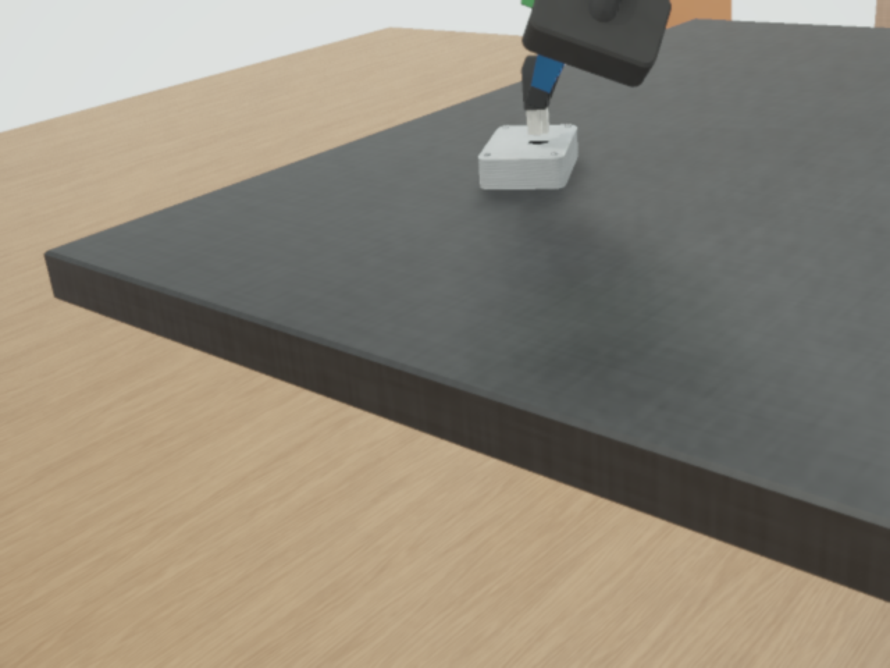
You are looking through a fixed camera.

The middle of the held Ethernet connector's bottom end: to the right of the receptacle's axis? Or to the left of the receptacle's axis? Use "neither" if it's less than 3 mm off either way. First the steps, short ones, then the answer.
Tip at (538, 133), receptacle at (538, 142)
Gap along the axis ≈ 8.3 mm
Pushed straight in, it lands at (539, 146)
Its miss has a component of 0.9 px to the right
Scale that way ≈ 1.7 px/mm
Offset = 0.9 / 1.7 = 0.5 mm
=> neither
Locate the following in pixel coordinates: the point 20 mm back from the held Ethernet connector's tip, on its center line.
(536, 98)
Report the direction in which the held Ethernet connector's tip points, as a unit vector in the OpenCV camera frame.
[0.10, 0.91, 0.40]
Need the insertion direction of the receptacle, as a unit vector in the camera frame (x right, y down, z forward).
[0.08, 0.90, 0.42]
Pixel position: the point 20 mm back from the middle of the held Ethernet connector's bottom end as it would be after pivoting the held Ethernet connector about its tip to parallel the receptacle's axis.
(537, 99)
